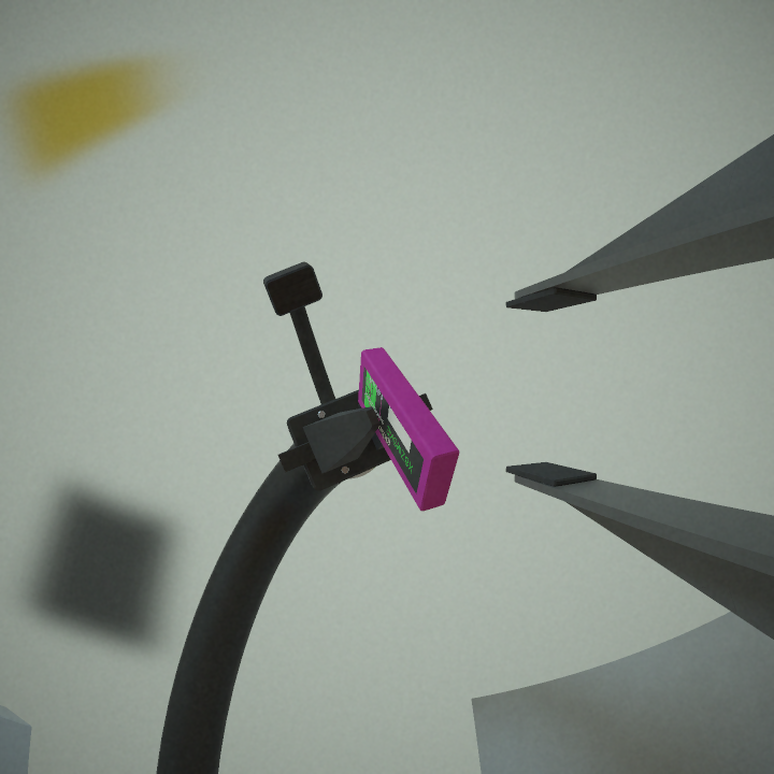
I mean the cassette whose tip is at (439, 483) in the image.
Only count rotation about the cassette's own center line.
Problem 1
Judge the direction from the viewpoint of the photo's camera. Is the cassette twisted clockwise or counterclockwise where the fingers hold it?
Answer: clockwise
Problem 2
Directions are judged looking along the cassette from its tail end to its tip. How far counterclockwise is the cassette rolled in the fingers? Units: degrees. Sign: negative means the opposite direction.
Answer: 13
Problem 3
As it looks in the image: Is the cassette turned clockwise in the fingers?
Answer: yes
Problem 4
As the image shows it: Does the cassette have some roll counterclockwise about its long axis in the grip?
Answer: no
